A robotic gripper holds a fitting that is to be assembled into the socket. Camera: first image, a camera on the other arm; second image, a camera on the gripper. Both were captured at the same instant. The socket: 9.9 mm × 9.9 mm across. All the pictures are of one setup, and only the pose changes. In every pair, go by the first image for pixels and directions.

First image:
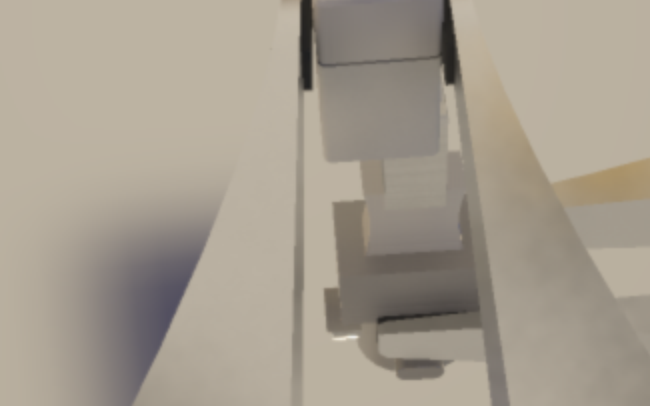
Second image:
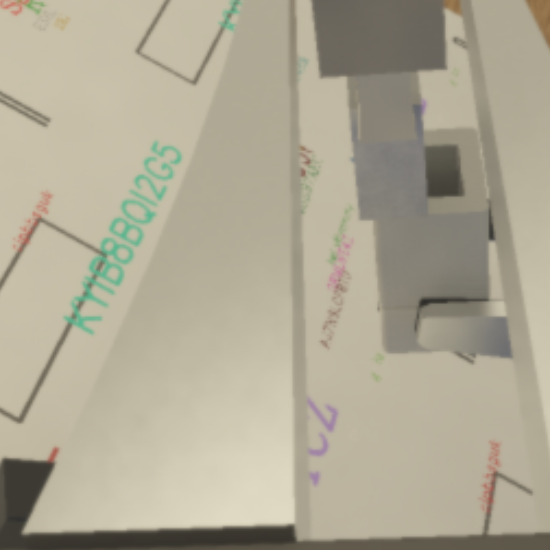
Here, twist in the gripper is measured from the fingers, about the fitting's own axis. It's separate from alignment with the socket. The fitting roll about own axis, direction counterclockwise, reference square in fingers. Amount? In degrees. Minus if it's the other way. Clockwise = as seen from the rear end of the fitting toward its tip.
0
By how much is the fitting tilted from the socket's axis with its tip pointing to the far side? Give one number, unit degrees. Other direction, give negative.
0
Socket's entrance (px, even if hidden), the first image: [376, 115]

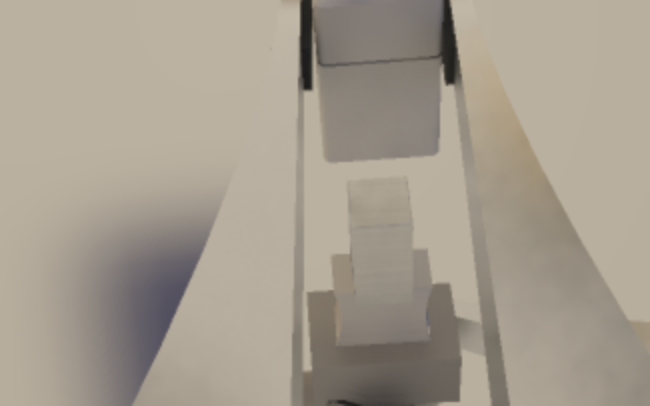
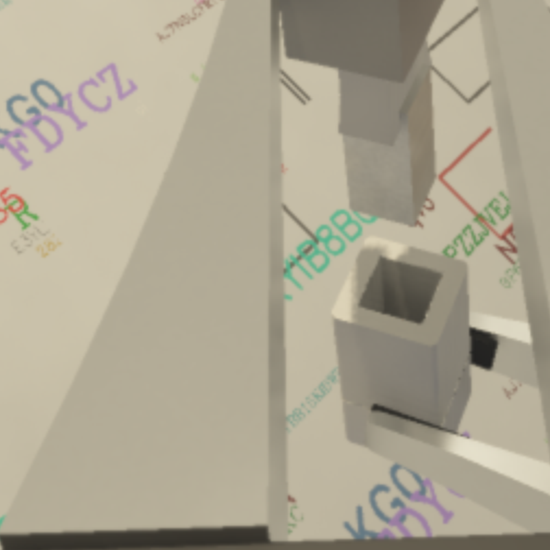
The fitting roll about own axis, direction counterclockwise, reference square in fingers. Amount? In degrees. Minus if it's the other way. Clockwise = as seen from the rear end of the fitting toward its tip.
-23
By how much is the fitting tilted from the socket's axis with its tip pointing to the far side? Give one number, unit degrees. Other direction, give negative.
0
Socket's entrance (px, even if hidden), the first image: [376, 115]
